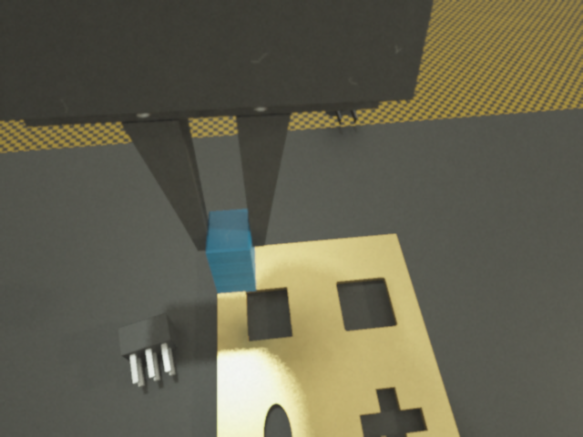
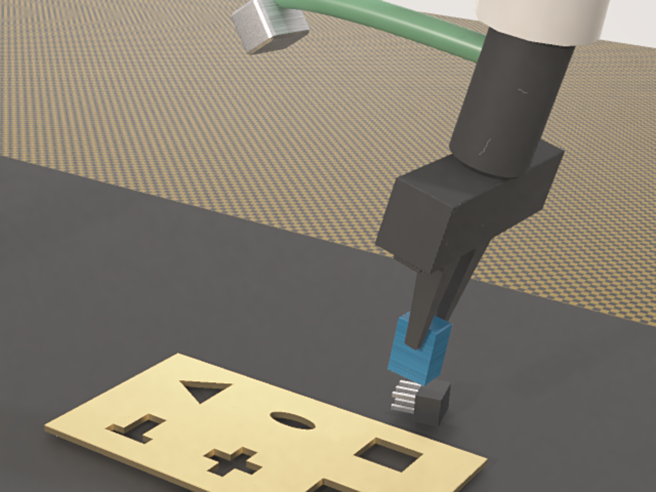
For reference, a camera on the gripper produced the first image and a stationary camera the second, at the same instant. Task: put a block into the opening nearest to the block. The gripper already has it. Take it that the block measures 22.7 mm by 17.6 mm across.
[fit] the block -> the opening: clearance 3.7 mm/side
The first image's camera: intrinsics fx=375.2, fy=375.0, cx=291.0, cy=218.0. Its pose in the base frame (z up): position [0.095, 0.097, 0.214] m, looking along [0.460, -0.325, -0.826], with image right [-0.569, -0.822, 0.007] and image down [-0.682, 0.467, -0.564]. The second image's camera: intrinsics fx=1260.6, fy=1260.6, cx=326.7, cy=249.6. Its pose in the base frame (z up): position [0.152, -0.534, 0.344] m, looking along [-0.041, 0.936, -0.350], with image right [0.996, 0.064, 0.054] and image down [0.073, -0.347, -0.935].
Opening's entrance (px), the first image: [268, 312]
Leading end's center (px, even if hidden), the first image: [237, 272]
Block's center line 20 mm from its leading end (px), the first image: [232, 246]
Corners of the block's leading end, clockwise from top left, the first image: [221, 256], [254, 253], [255, 290], [219, 293]
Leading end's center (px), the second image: [413, 373]
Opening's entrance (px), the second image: [388, 454]
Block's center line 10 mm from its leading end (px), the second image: [417, 356]
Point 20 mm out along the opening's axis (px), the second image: [391, 421]
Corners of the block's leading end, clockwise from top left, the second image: [389, 370], [404, 360], [438, 375], [423, 386]
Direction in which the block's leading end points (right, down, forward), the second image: [-0.17, 0.90, 0.41]
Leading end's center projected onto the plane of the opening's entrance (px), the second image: [407, 447]
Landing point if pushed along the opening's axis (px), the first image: [246, 307]
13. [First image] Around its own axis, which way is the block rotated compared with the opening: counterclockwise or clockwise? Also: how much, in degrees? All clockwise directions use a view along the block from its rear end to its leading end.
Clockwise, 1°
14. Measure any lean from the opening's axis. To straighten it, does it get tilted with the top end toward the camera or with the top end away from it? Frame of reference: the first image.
Top toward
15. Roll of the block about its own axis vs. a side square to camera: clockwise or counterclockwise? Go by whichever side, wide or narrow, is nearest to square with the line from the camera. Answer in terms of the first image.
Clockwise
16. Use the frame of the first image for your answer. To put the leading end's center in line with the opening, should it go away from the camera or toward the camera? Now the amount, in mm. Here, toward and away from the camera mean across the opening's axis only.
Toward, 6.1 mm
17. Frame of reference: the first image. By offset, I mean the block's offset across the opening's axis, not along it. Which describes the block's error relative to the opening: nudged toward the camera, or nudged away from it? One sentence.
It's nudged away from the camera.
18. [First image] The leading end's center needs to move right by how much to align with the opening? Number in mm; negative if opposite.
11.8
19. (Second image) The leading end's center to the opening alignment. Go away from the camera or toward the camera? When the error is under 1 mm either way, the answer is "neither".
Toward
